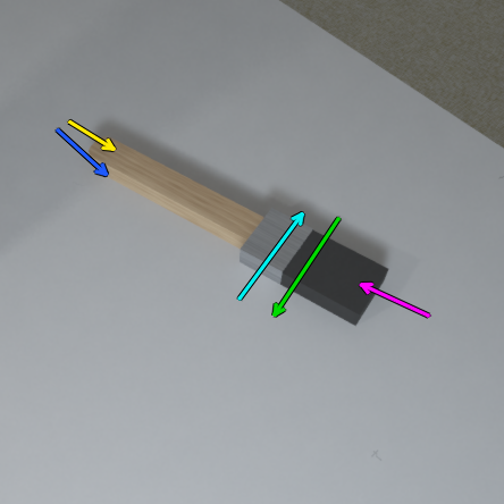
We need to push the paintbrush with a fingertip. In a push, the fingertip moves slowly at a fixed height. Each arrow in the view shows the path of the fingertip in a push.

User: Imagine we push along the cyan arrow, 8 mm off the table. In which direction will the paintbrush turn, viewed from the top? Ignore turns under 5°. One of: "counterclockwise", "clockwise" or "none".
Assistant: counterclockwise
